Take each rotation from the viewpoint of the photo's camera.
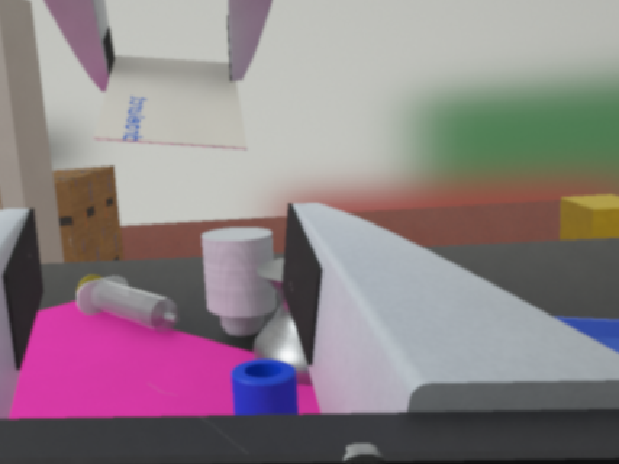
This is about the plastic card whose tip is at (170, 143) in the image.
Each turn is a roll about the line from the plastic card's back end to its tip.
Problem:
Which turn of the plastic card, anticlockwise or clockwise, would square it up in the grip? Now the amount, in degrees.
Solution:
10° anticlockwise
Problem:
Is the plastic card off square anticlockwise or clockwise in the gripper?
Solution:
Clockwise
